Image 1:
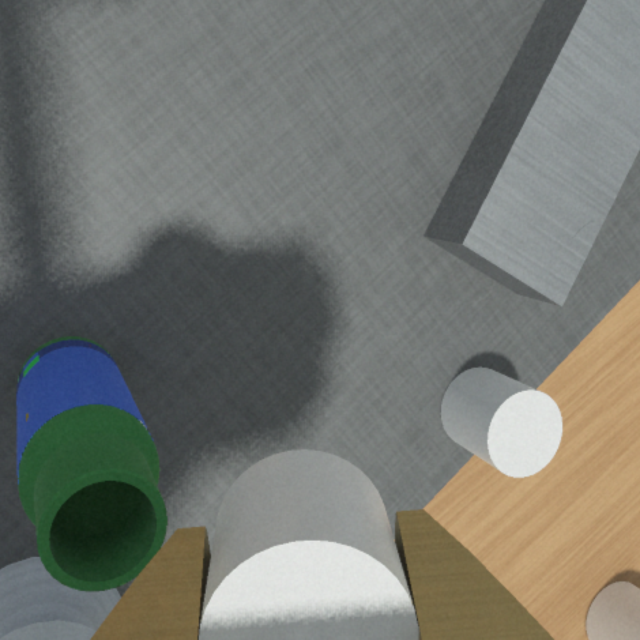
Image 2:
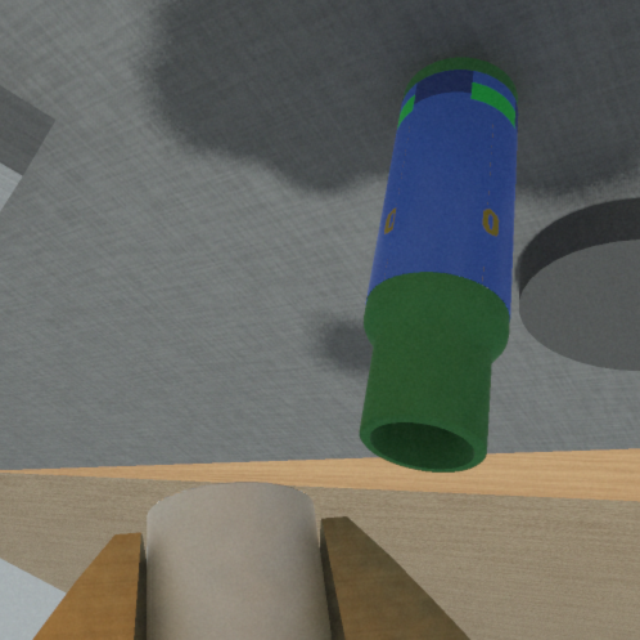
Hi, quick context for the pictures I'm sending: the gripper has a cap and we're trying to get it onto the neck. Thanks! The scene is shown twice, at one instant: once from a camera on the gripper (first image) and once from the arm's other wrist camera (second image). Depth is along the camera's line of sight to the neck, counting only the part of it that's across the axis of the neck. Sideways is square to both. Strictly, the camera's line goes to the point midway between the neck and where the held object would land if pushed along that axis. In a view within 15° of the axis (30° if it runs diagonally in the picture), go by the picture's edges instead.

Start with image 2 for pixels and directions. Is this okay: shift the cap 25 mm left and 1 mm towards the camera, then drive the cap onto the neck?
No. That move goes the wrong way. Tilt the cap's back end 18 degrees left, pivoting on its leading end. Move the cap 25 mm right and 1 mm towards the camera. Then push it straight on.
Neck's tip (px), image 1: [104, 531]
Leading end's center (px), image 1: [302, 530]
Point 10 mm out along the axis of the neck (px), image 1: [112, 565]
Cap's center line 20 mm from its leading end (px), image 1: [307, 621]
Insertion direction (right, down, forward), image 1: [-0.36, -0.09, 0.93]
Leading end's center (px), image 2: [230, 511]
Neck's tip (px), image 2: [421, 446]
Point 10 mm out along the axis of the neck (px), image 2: [413, 513]
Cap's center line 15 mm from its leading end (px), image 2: [238, 627]
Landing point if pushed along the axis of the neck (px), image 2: [256, 412]
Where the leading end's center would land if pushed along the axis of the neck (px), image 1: [267, 485]

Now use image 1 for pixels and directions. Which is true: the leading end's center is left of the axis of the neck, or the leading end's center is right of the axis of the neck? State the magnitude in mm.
Right, 24 mm

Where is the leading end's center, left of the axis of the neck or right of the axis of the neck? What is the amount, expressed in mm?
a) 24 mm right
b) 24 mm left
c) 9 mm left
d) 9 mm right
a
